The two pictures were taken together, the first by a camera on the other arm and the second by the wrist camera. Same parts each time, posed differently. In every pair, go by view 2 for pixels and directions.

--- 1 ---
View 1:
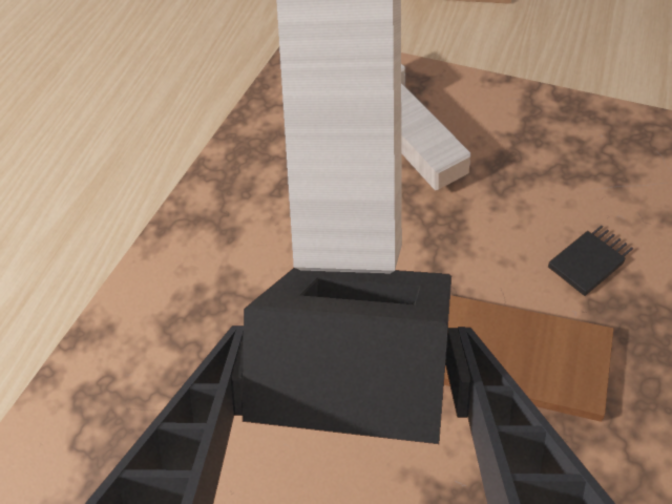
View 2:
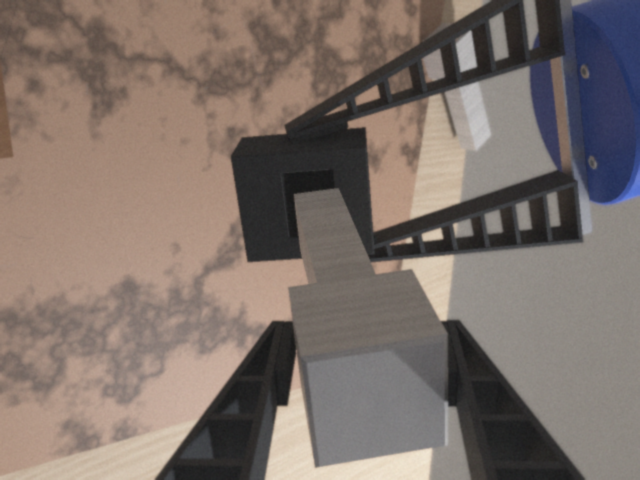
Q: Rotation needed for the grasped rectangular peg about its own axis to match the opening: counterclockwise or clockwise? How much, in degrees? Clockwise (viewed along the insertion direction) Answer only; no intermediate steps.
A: 0 degrees
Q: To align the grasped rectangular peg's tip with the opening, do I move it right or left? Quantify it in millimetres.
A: left, 4 mm
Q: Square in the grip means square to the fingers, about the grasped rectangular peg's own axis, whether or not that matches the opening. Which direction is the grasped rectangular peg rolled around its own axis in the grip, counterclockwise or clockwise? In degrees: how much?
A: counterclockwise, 3 degrees
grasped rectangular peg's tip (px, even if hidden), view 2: (318, 219)

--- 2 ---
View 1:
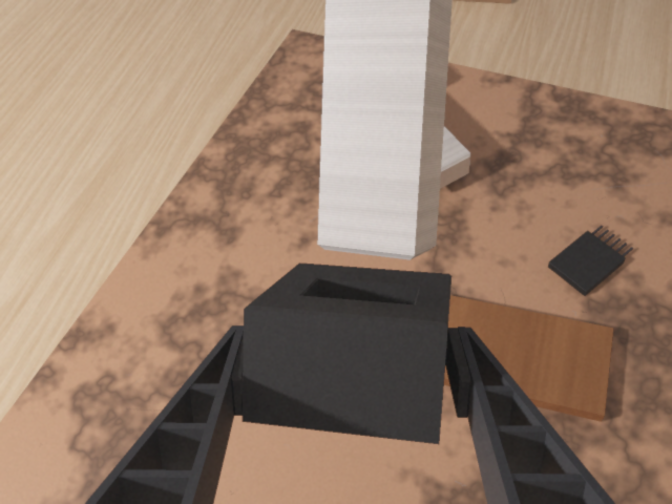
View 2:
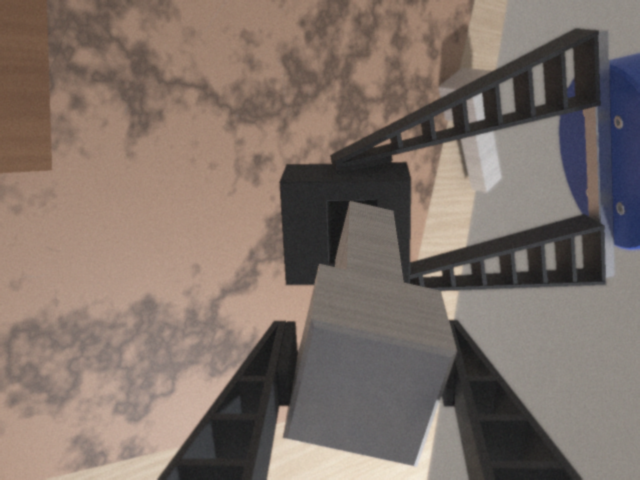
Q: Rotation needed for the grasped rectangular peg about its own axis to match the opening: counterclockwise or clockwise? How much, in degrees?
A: counterclockwise, 14 degrees
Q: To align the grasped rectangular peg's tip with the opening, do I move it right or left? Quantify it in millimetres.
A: left, 4 mm
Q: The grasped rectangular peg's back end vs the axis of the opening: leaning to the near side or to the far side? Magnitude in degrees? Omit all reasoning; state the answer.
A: 0 degrees
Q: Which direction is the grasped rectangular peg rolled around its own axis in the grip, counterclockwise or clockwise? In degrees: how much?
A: clockwise, 14 degrees
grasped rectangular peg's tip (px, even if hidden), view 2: (364, 233)

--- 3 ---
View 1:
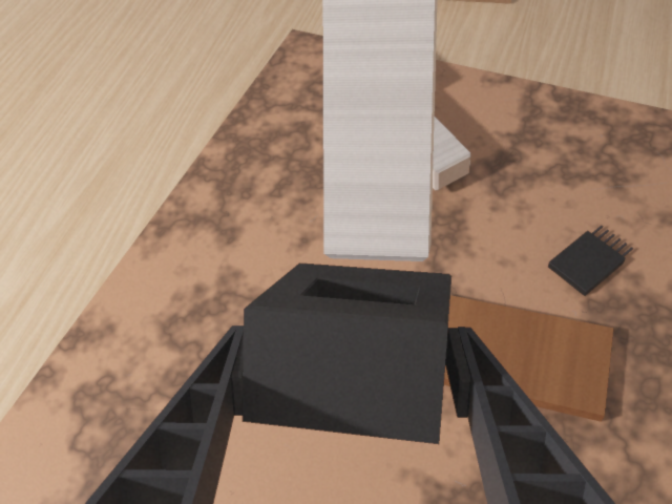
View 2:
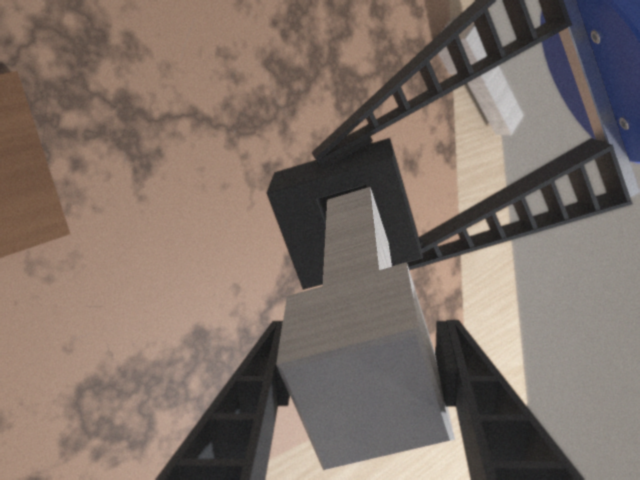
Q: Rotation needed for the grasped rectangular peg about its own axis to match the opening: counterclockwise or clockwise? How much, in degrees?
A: 0 degrees
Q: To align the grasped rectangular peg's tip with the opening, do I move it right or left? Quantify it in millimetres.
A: left, 2 mm
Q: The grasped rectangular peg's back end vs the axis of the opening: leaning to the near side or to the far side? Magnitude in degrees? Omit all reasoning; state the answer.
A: far side, 2 degrees
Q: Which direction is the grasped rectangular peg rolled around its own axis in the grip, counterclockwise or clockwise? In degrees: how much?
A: counterclockwise, 16 degrees
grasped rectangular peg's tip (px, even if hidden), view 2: (358, 220)

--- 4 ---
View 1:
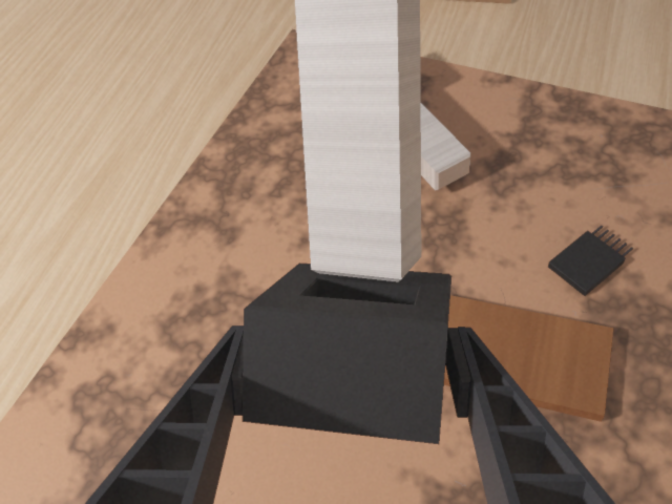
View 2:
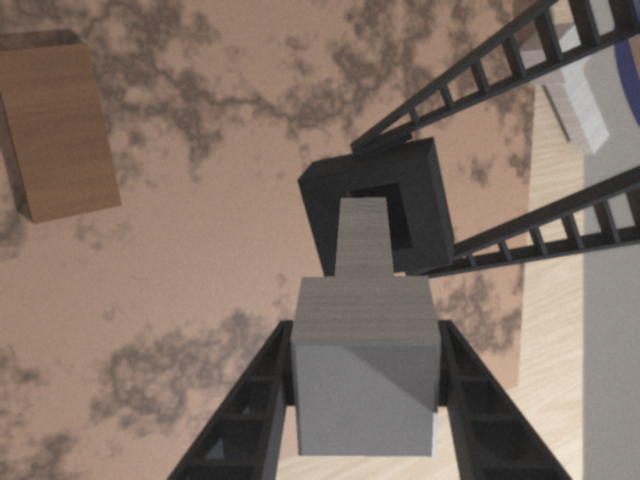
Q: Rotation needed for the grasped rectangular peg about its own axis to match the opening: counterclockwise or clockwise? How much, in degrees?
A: counterclockwise, 13 degrees
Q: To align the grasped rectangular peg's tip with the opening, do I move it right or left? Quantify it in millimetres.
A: right, 4 mm
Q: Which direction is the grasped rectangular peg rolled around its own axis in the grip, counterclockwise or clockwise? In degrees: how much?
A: 0 degrees
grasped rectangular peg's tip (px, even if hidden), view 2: (363, 226)
